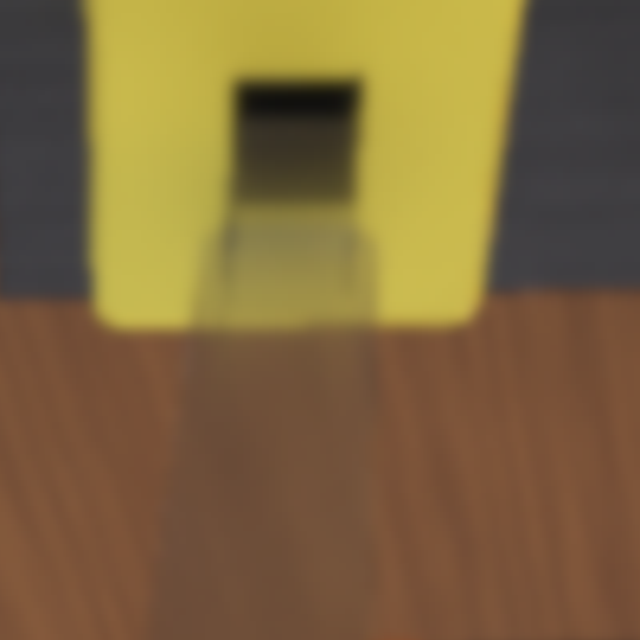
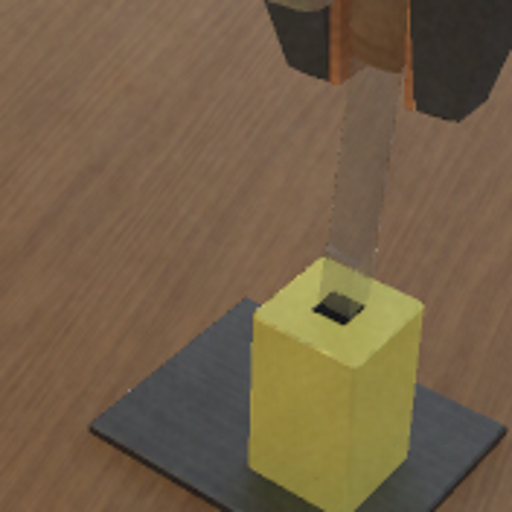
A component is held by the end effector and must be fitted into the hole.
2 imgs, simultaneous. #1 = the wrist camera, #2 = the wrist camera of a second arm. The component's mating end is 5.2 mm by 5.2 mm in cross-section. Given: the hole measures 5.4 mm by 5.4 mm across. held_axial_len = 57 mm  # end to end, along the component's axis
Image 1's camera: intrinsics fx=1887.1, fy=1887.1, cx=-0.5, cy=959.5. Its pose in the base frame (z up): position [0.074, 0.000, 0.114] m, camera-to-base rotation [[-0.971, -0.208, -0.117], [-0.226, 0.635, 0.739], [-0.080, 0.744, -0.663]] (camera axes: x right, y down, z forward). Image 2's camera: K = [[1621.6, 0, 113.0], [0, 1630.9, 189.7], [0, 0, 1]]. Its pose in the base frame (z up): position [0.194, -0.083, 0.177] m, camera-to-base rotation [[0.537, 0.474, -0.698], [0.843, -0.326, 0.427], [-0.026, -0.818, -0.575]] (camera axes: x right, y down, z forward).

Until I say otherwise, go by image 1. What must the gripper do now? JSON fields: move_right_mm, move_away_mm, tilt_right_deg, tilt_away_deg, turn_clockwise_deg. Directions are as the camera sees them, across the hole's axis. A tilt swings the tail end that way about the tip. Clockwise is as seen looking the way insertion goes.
{"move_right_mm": 0.1, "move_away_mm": -1.3, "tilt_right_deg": 3, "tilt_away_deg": 0, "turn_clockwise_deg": 0}
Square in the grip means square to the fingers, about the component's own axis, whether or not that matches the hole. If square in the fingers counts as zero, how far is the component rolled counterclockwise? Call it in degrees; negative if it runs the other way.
0
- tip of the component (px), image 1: (295, 175)
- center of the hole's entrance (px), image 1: (294, 142)
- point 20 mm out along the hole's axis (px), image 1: (308, 390)
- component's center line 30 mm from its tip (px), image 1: (262, 591)
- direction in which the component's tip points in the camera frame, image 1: [0.14, -0.74, 0.66]
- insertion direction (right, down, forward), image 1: [0.08, -0.74, 0.66]
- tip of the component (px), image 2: (343, 301)
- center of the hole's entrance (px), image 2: (338, 308)
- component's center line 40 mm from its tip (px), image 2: (377, 61)
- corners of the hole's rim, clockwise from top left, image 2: (311, 310), (333, 291), (365, 306), (343, 325)
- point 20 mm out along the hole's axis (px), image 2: (346, 191)
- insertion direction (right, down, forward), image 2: [0.03, 0.82, 0.57]
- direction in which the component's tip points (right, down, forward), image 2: [-0.02, 0.79, 0.61]
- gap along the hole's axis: 0.3 mm
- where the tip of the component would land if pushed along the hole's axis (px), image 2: (343, 303)
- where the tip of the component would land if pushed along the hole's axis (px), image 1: (295, 172)
